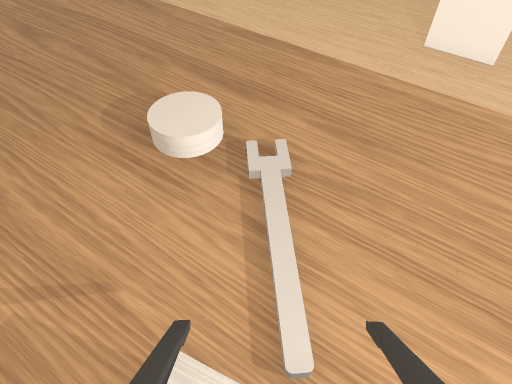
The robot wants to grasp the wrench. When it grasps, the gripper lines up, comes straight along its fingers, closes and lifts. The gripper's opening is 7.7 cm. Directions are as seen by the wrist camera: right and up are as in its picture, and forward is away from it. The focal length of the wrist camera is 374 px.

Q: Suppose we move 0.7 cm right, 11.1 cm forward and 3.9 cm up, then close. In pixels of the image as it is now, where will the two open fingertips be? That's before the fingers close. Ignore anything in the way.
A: (225, 217) and (330, 218)

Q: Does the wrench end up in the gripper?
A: Yes
